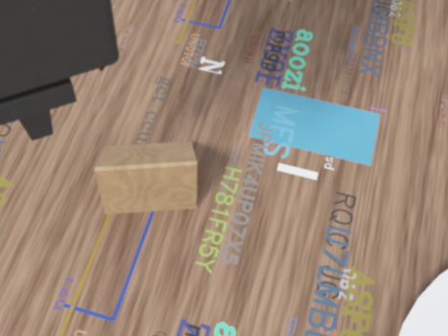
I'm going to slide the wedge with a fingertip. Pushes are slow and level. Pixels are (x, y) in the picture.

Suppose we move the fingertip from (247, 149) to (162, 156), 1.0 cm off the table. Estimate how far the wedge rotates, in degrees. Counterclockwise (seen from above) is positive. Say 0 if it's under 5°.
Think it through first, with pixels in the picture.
In the picture, it goes mostly left.
The center of mass is at (148, 172).
The push's line passes above the center of mass.
Pushing left, above the center of mass, turns it counterclockwise.
Answer: 18
